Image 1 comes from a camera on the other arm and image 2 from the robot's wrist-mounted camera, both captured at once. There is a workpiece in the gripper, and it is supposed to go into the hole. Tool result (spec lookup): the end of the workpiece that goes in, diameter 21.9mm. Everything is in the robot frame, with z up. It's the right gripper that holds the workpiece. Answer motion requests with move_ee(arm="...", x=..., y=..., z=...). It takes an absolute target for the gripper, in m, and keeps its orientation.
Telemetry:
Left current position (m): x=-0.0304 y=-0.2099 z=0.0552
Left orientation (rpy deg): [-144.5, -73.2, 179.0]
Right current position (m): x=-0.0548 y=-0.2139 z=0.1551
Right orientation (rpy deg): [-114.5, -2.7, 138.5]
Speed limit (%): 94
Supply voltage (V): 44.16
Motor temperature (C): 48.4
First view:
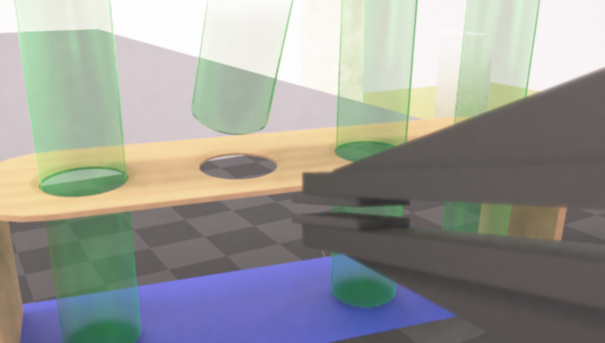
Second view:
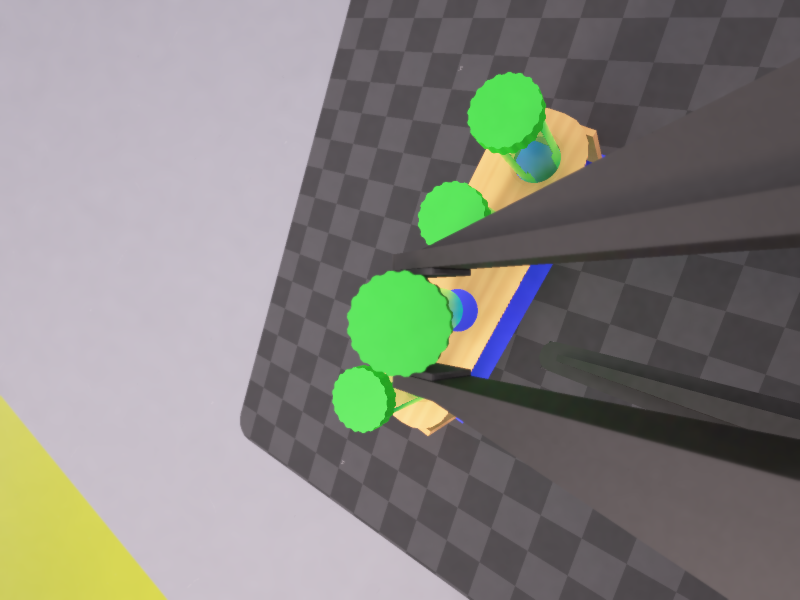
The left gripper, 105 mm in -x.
move_ee(arm="left", x=-0.1354, y=-0.2099, z=0.0552)
